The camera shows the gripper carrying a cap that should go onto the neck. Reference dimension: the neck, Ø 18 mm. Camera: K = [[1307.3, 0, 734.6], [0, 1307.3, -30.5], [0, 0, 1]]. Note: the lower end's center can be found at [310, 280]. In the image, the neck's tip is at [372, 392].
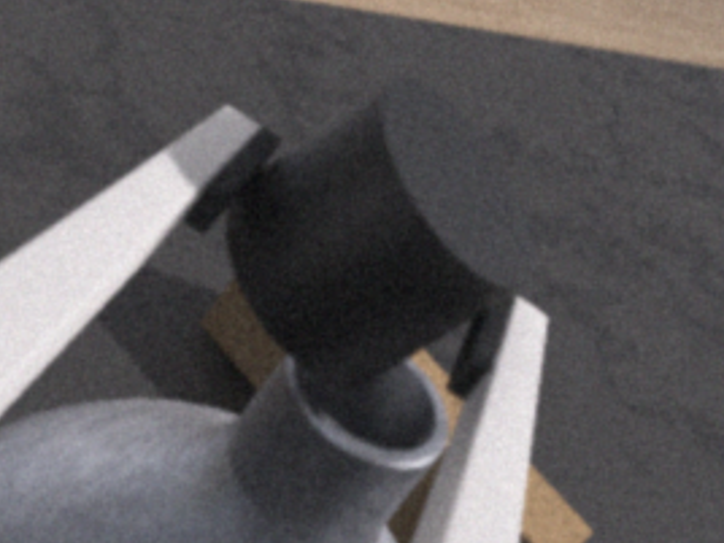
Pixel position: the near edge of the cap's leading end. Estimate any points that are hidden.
[264, 333]
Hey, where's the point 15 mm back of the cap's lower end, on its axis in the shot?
[434, 199]
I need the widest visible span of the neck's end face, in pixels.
182 px
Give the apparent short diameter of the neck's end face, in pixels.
111 px
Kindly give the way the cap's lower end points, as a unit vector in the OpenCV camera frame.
[-0.83, 0.55, 0.13]
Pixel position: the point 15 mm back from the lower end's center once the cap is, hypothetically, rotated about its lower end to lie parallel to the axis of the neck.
[395, 164]
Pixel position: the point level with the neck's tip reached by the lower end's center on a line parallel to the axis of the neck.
[276, 326]
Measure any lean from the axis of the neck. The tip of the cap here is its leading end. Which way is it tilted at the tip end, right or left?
left
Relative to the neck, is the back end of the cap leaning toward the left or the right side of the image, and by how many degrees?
Toward the right side, 19 degrees
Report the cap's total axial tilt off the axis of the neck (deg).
19 degrees
